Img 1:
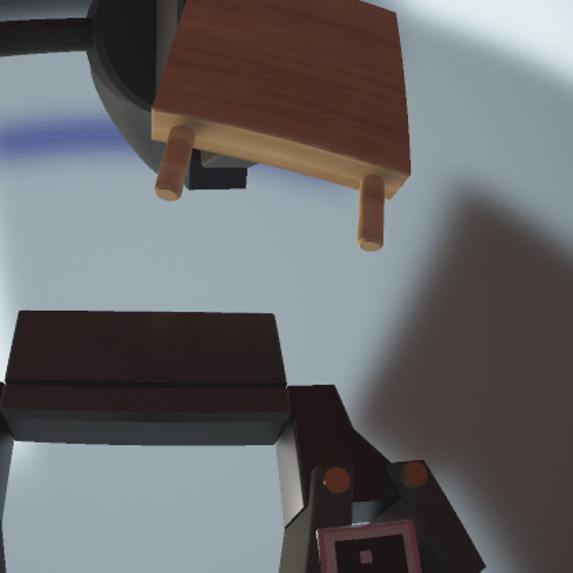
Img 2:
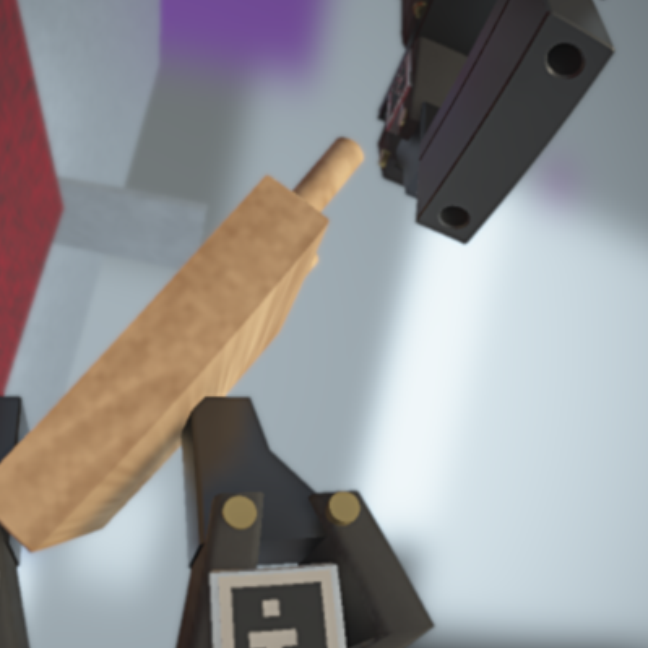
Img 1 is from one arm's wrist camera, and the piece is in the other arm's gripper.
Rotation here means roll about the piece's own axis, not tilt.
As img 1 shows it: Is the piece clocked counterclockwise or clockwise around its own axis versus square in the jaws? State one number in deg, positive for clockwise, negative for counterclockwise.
12
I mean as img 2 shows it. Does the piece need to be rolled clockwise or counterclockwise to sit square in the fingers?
clockwise
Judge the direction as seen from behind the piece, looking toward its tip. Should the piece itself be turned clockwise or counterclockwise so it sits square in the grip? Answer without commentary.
clockwise
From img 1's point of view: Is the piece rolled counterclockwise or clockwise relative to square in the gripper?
clockwise
